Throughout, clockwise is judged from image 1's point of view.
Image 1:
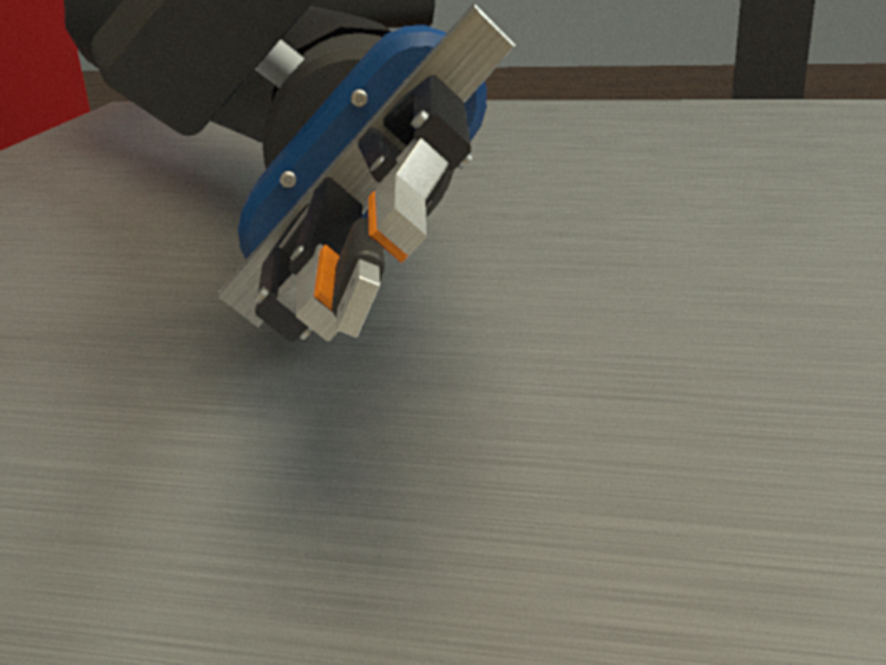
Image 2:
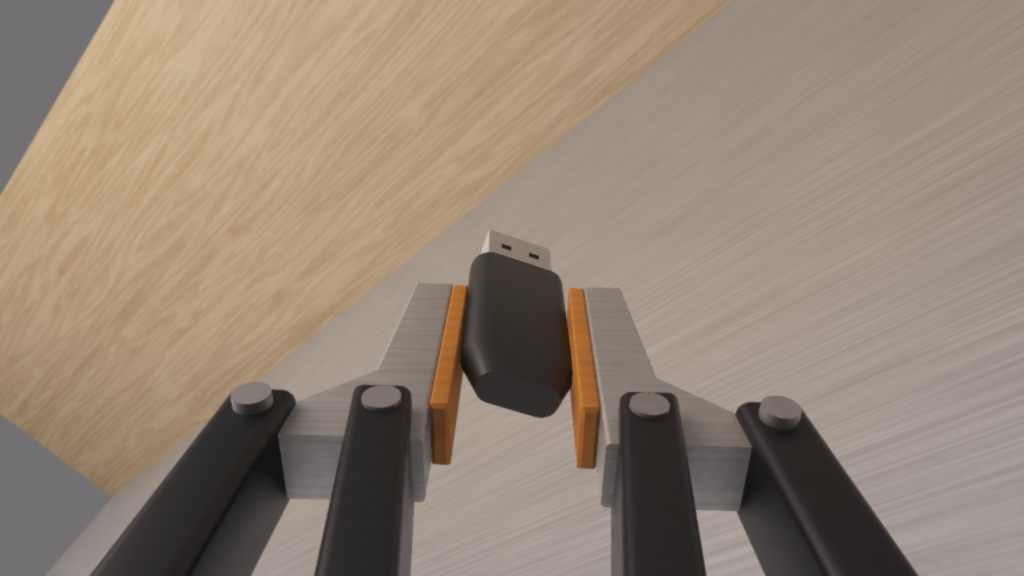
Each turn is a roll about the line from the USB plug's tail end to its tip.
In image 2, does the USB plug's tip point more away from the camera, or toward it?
Away
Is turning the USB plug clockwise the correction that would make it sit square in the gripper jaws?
Yes
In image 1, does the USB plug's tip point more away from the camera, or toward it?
Toward
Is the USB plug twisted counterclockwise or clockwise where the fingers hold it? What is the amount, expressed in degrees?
19° counterclockwise
